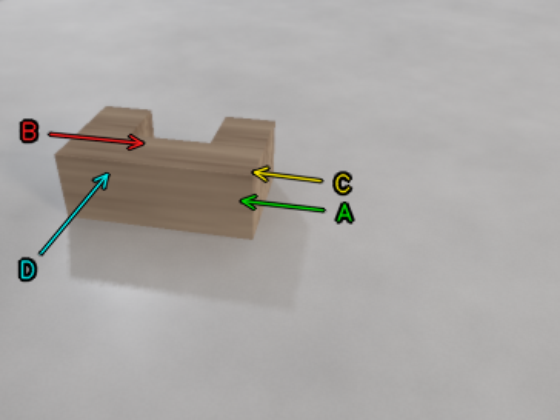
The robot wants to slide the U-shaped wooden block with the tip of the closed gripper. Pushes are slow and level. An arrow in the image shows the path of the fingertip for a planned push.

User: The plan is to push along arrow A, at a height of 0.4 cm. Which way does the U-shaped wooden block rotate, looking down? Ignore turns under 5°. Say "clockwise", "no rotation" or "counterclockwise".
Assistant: no rotation
